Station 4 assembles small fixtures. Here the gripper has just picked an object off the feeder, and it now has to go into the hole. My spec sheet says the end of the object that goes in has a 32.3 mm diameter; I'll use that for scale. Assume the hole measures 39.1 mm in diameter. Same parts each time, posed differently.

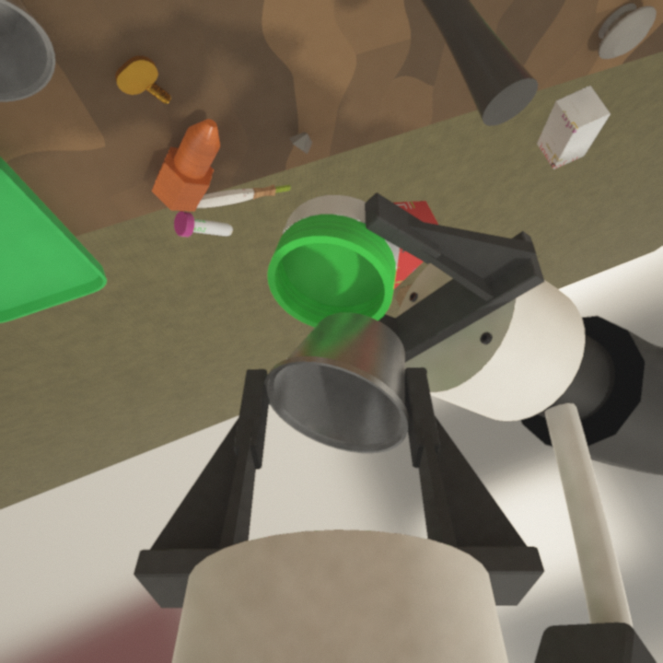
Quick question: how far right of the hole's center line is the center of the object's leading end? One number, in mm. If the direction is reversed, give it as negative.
+14.6
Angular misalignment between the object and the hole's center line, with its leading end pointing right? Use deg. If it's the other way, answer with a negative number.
+8
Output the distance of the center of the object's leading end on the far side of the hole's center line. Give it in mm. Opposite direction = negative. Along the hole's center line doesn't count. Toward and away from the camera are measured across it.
+10.4
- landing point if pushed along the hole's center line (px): [364, 317]

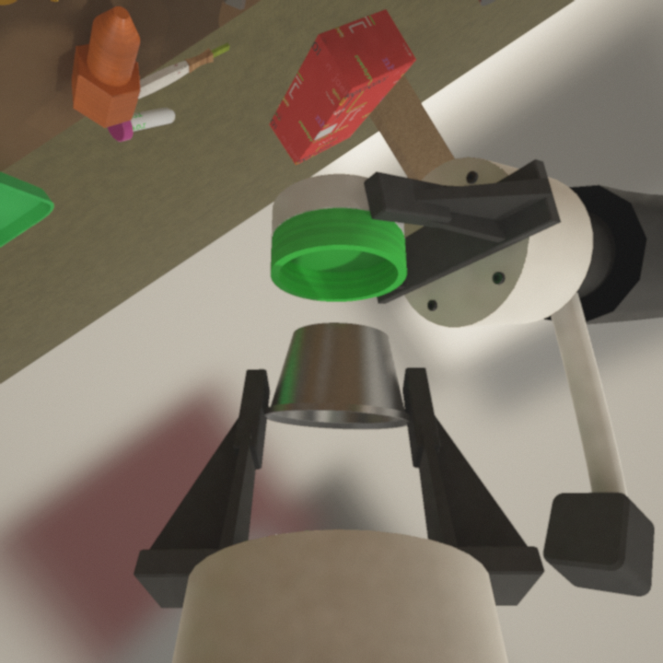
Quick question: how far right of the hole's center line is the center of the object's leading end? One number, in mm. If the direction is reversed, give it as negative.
+0.5
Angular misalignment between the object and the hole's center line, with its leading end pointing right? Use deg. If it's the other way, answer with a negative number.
+3
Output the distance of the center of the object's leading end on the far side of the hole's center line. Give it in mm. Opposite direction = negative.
+9.7
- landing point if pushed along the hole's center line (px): [339, 288]

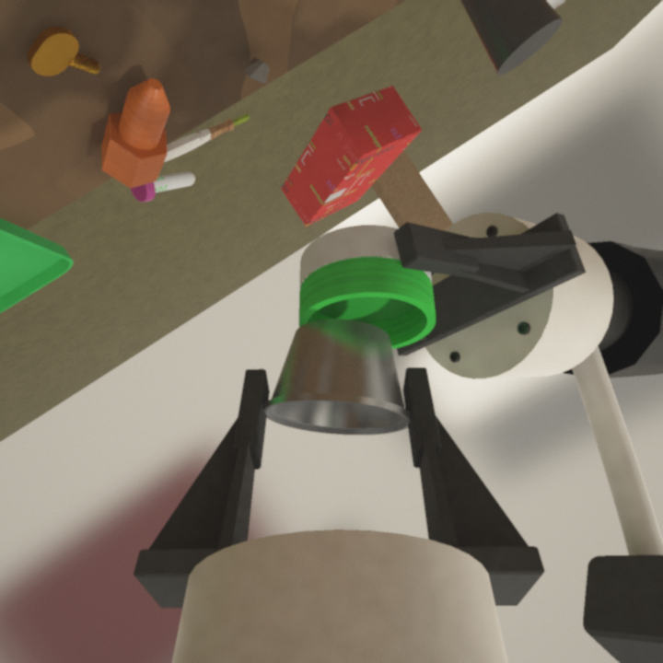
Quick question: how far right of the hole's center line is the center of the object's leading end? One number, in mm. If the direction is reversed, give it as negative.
-8.2
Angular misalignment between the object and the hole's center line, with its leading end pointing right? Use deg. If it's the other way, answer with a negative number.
+5
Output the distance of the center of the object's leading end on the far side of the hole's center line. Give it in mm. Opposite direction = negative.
+6.4
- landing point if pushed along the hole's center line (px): [342, 334]

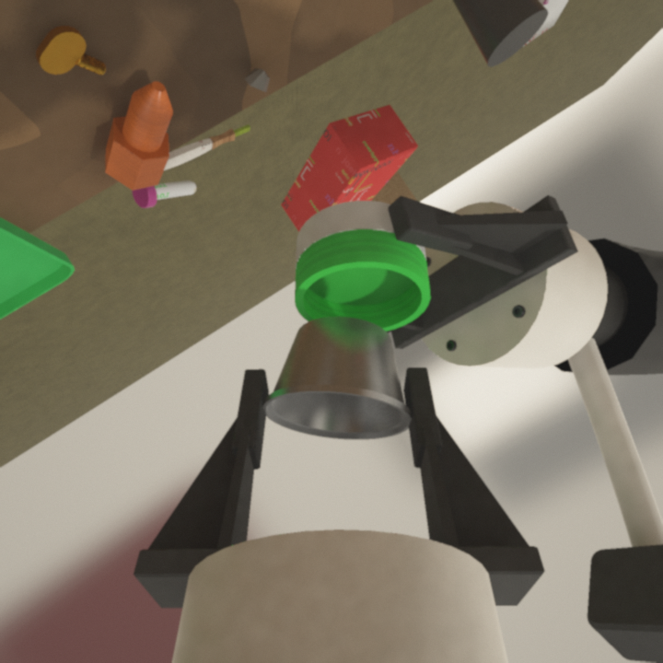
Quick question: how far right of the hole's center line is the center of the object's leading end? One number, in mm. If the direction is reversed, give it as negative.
-6.5
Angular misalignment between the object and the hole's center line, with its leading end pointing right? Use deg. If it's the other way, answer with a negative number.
+6
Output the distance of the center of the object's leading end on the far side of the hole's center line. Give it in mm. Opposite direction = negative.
+10.3
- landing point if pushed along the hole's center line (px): [343, 318]

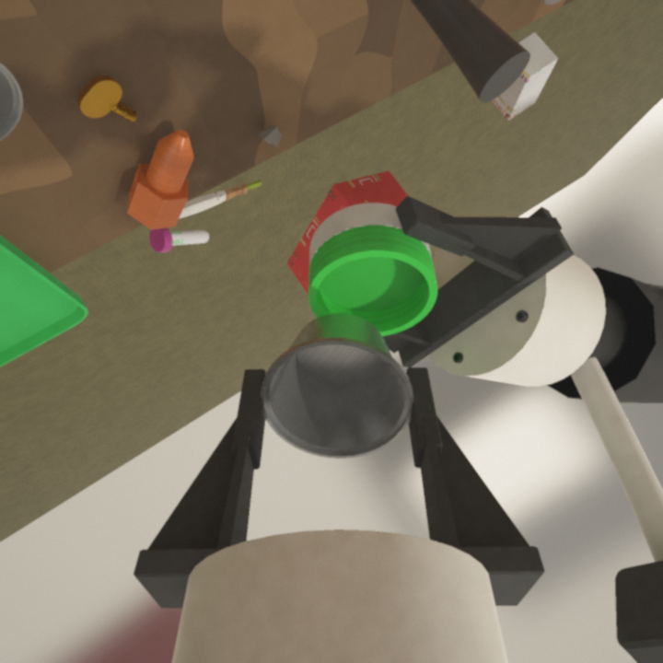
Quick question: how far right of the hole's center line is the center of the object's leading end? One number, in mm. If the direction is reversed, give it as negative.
-12.2
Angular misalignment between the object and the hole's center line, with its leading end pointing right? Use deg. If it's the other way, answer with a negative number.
+2
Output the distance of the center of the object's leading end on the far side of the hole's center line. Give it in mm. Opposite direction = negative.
+13.0
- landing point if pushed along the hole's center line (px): [339, 323]
